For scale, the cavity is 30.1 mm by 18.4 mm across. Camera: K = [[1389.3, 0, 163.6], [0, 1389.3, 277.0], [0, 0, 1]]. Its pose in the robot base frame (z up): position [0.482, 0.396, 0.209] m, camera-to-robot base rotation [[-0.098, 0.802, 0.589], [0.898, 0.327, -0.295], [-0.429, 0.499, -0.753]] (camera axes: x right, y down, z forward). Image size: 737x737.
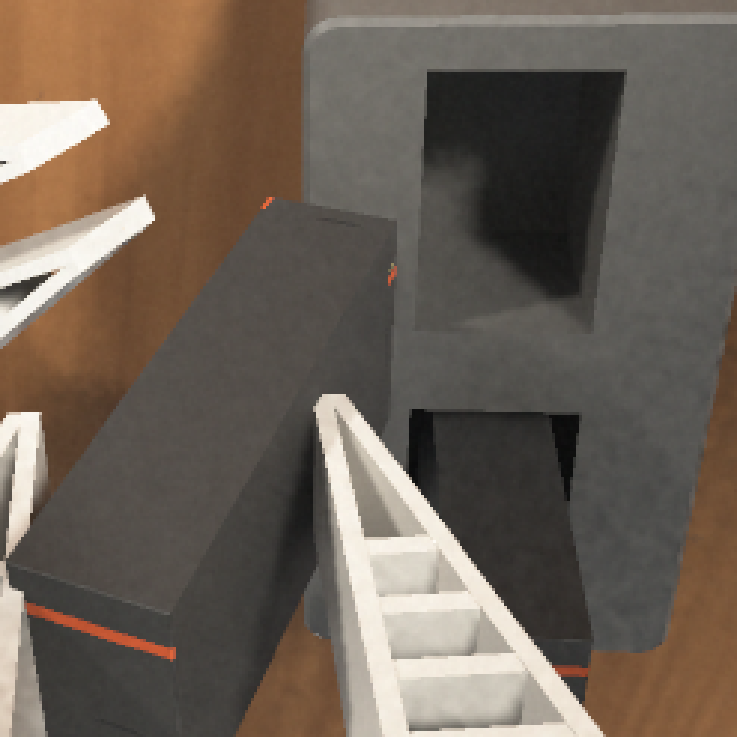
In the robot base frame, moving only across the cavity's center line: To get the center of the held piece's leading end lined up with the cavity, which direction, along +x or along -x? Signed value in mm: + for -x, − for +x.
11
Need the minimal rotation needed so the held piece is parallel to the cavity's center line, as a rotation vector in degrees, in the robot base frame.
[-18, -6, 1]
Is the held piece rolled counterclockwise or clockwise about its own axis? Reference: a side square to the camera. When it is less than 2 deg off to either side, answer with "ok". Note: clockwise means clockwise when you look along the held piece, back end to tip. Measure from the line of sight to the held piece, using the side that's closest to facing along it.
counterclockwise
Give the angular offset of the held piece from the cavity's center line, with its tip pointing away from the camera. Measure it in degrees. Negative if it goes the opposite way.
-1
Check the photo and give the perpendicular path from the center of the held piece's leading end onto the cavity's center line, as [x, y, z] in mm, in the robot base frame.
[-11.1, 15.2, -5.8]
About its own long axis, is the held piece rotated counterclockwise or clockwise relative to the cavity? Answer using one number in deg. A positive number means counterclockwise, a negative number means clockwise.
0
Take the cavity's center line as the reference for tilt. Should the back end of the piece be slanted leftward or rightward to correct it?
It should be slanted rightward.
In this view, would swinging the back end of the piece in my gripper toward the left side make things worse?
Yes
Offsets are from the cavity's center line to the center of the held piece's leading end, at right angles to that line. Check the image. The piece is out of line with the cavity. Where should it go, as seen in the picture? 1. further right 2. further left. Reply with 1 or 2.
1
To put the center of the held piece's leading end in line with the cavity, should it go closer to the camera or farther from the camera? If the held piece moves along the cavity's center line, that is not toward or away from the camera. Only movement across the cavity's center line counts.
closer
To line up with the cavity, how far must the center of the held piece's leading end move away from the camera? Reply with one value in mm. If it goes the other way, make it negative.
-6
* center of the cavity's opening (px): (513, 209)
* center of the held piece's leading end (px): (331, 310)
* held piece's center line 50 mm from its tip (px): (111, 683)
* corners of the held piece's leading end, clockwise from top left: (270, 195), (398, 219), (389, 417), (273, 390)
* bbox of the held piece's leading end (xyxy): [270, 195, 398, 417]
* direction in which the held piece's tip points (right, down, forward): [0.42, -0.54, 0.73]
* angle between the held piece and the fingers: 27 deg
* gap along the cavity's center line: 6 mm
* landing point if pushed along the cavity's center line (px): (332, 277)
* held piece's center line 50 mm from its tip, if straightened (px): (324, 700)
